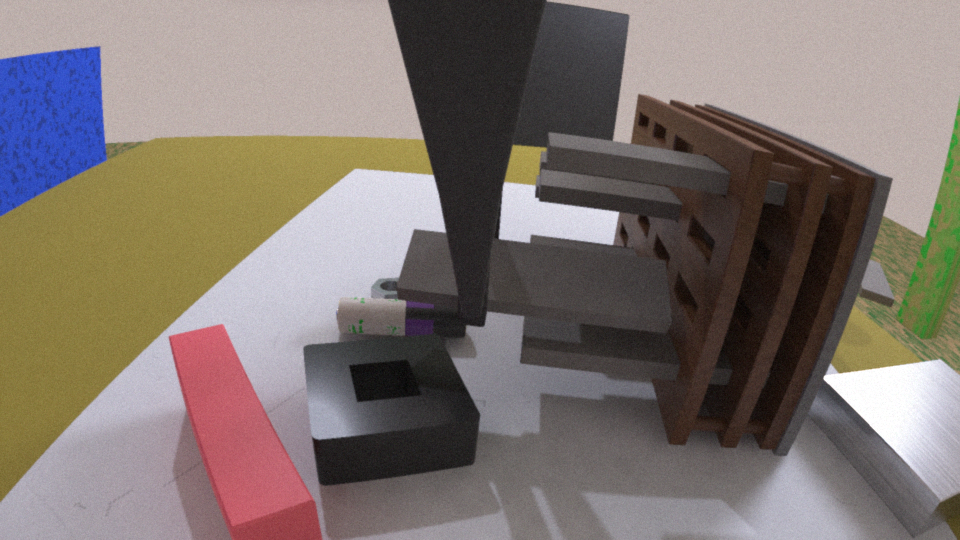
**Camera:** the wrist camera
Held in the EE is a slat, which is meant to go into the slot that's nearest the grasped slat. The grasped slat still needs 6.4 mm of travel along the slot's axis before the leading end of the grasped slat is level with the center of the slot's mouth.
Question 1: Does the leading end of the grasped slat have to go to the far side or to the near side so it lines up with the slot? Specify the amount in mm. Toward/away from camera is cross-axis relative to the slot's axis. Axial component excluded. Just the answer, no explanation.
0 mm

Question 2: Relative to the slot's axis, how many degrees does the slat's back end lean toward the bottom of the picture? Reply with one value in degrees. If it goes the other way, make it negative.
0.0

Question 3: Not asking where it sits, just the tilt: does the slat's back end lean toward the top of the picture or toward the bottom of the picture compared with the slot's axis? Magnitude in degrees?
0.0°

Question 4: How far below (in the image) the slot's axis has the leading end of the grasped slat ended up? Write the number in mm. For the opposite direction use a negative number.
0

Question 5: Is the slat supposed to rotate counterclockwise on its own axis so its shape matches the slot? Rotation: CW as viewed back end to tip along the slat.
Yes

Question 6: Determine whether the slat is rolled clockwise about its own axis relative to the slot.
Yes

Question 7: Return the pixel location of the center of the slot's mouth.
[684, 298]

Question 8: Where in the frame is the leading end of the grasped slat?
[666, 295]

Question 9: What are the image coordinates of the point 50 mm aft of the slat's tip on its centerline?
[515, 276]

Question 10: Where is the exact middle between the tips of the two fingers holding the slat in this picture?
[480, 277]

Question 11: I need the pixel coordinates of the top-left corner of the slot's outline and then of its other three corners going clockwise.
[678, 272], [697, 306], [691, 326], [673, 290]

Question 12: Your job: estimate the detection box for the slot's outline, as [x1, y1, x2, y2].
[673, 272, 697, 326]

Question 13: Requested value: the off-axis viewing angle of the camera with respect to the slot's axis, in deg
71.6°

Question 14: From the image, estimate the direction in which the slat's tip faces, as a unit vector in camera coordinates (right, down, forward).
[0.99, 0.12, -0.06]

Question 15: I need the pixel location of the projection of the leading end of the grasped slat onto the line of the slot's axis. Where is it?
[666, 295]

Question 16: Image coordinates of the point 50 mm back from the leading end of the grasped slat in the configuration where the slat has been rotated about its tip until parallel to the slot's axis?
[515, 276]

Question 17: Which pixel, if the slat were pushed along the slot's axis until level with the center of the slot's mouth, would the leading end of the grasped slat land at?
[684, 298]
